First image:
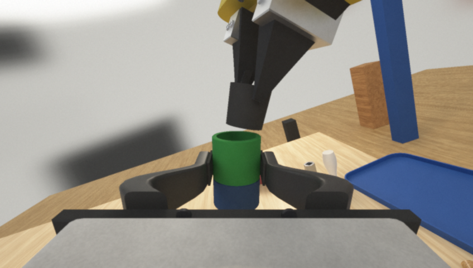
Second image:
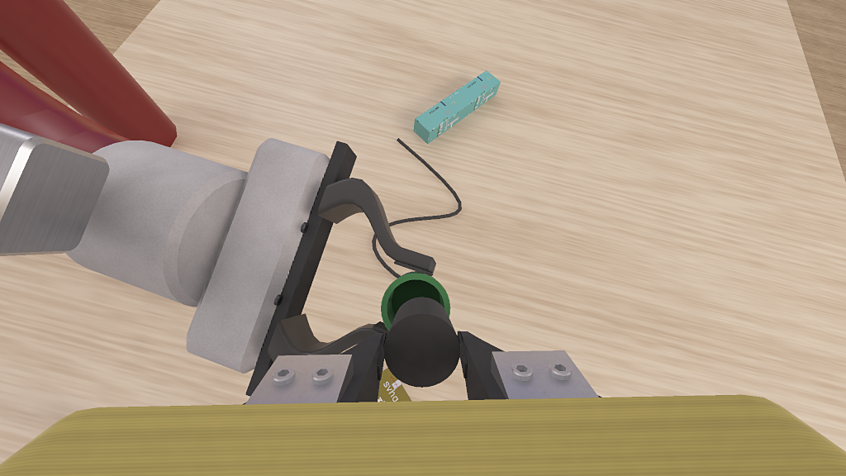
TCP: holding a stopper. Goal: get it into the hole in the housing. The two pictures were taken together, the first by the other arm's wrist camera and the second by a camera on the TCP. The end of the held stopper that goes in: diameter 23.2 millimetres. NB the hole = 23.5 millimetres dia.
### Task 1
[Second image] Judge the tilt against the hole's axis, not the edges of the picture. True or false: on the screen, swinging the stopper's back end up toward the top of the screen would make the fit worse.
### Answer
False

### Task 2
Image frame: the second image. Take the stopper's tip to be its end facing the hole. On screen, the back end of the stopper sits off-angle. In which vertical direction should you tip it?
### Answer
Up

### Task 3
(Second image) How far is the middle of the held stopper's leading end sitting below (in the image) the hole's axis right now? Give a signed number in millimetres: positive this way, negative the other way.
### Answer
5

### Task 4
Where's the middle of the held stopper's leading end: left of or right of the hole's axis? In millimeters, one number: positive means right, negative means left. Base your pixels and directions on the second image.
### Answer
2

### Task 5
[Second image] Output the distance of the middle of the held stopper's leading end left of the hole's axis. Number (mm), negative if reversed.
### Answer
-2
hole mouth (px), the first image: (236,135)
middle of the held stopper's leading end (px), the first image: (243,126)
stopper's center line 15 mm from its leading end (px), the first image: (248,101)
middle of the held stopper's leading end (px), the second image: (421,324)
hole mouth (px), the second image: (415,308)
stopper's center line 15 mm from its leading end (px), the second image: (421,339)
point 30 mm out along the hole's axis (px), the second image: (415,321)
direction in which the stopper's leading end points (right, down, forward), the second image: [-0.01, -0.10, 0.99]
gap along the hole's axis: 5 mm
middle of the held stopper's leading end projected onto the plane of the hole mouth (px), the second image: (421,322)
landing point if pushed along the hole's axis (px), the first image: (243,134)
